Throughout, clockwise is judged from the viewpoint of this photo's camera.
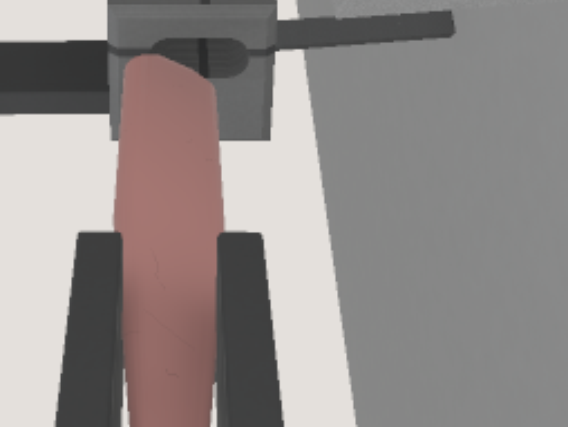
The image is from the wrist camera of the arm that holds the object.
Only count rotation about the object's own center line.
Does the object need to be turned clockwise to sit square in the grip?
No
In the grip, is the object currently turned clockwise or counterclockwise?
Clockwise
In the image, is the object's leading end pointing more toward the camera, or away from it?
Away
